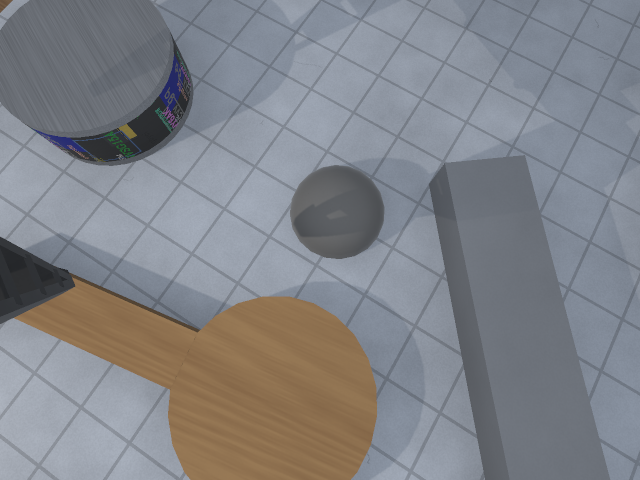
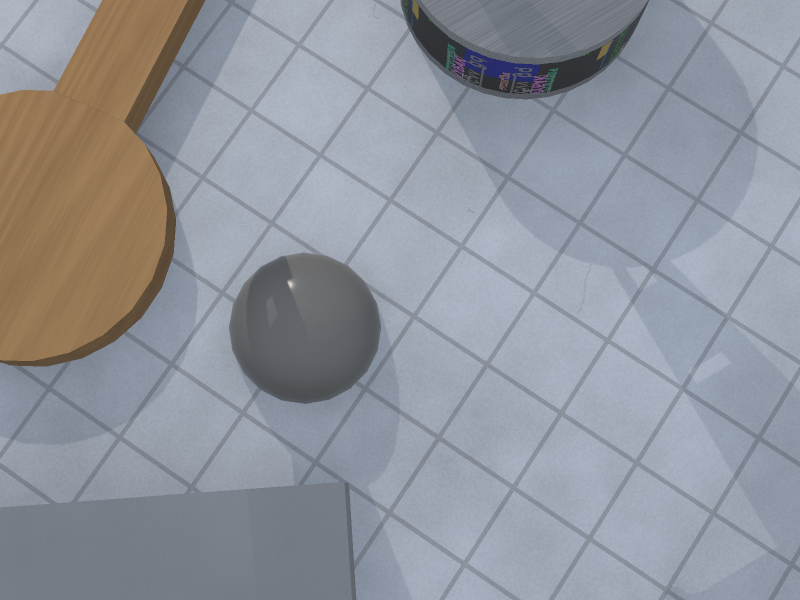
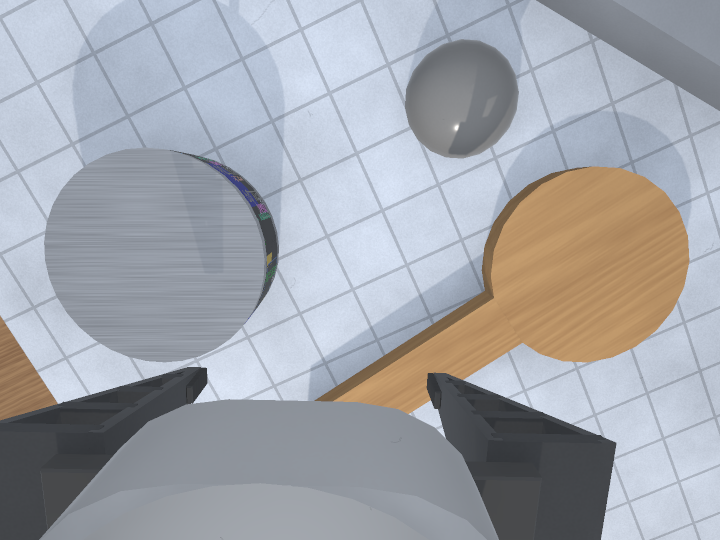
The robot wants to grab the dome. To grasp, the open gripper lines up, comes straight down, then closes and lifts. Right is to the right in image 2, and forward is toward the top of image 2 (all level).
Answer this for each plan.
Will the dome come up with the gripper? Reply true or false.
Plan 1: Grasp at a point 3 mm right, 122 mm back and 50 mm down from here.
true
